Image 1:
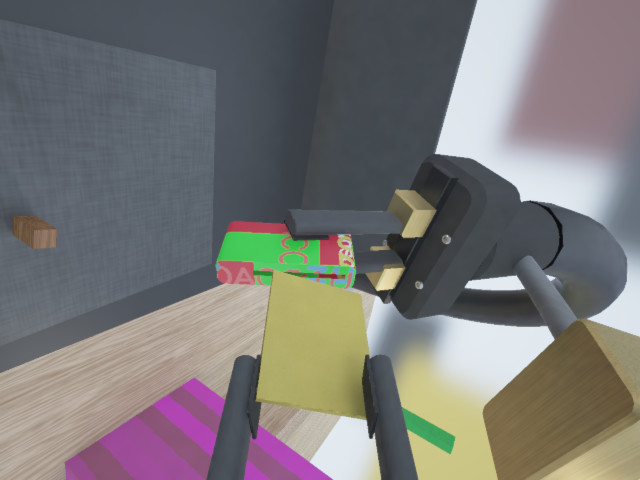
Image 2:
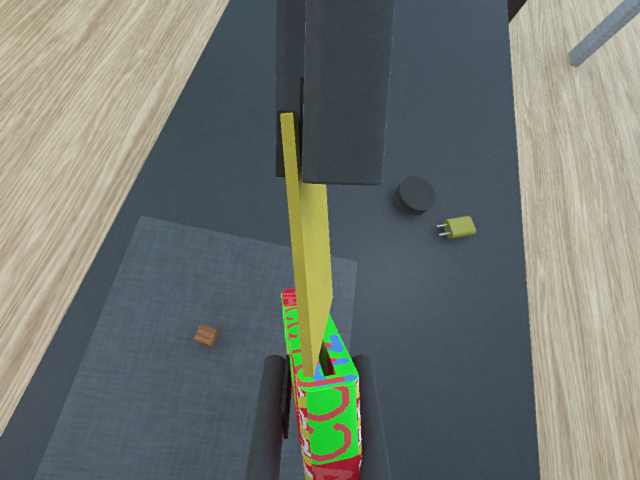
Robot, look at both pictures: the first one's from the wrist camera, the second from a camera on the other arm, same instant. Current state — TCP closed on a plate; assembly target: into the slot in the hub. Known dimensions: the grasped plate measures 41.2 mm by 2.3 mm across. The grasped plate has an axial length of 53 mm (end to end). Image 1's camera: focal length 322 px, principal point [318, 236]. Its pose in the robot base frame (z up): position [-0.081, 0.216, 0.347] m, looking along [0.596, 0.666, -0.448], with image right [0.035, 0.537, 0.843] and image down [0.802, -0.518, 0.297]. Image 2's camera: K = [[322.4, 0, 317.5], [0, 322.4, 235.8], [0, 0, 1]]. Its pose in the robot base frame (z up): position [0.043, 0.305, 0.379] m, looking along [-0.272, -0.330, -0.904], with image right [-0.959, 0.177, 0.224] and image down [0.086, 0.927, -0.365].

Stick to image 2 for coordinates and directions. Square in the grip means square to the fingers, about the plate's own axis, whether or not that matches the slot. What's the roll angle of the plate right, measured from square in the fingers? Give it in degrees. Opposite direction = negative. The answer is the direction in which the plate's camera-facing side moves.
-22

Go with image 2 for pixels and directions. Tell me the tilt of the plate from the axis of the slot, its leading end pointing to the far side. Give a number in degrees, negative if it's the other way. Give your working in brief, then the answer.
If it were straight, the plate would be seen about 61° from end-on
It's seen about 61° from end-on
Its tail end leans 61 - 61 = 0°
Final answer: 0

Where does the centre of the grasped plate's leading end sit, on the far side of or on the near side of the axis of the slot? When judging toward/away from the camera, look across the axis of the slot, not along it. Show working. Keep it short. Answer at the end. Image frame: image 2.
Image 2: leading end at [321, 328], slot at [315, 332]
Image 1: leading end at [318, 283], slot at [299, 274]
Let g be the gap along the axis, d the offset away from image 2's camera, and s the offset to the right in image 2
s ≈ 1.8 mm
In image 2 it looks 0.8 mm out along the axis: 0.87 g + 0.49 d - 0.01 s = 0.8
In image 1 it looks 8.2 mm across the axis (right is positive): -0.99 d + 0.15 s = 8.2
Solving: g = 5.5 mm, d = -8.0 mm
Final answer: Near side

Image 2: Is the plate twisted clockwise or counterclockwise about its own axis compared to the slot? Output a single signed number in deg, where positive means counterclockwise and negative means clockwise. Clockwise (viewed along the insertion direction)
-19

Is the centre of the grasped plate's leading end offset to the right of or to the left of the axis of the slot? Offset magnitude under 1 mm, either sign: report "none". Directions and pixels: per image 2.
Right

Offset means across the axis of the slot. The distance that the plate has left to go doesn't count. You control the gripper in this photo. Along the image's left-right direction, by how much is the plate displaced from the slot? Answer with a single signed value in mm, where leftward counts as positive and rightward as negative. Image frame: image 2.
-1.8 mm
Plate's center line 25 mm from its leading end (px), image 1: [318, 332]
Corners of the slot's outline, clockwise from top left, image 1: [252, 270], [346, 274], [345, 279], [253, 275]
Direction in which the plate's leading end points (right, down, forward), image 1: [-0.01, -0.63, 0.78]
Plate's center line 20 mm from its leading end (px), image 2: [316, 258]
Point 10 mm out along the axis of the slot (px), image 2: [312, 301]
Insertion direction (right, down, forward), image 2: [0.07, 0.97, 0.22]
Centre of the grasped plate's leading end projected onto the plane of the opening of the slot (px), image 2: [322, 346]
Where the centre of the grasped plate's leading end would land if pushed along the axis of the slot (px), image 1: [317, 274]
